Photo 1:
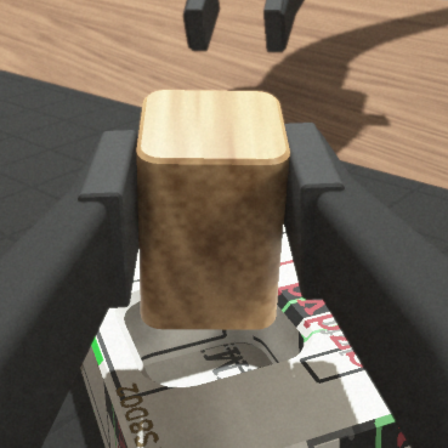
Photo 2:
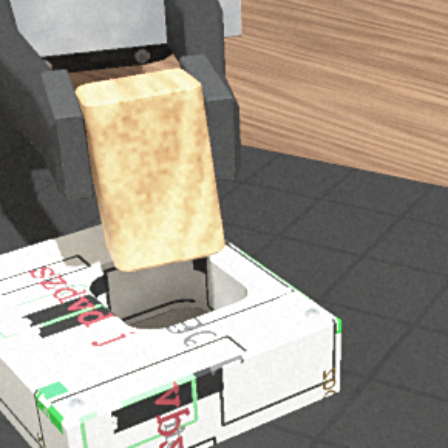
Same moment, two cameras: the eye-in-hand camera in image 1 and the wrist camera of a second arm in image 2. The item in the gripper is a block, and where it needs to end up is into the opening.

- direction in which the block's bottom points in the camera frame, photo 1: [-0.03, 0.89, 0.45]
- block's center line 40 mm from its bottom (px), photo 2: (138, 98)
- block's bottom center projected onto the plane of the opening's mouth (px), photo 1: (209, 323)
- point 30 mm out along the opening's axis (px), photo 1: (205, 205)
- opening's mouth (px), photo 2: (167, 283)
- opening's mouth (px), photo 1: (210, 320)
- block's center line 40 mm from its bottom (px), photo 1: (212, 136)
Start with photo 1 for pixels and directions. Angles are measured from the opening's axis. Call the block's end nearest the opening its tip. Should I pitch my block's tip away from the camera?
No.
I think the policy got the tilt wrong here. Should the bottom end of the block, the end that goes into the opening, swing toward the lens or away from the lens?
toward
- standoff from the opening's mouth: 10 mm
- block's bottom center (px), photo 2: (165, 248)
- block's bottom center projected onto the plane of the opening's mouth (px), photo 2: (167, 281)
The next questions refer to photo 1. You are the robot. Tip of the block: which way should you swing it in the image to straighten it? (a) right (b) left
a
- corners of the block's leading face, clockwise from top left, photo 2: (108, 244), (204, 225), (225, 252), (121, 273)
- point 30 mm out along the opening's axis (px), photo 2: (158, 182)
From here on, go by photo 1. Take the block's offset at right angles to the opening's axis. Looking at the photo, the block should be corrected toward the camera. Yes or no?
No
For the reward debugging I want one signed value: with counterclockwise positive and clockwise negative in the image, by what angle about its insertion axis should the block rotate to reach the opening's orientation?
19.4°
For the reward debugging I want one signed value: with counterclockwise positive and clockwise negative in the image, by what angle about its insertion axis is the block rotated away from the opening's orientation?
-19.4°
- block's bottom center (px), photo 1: (207, 284)
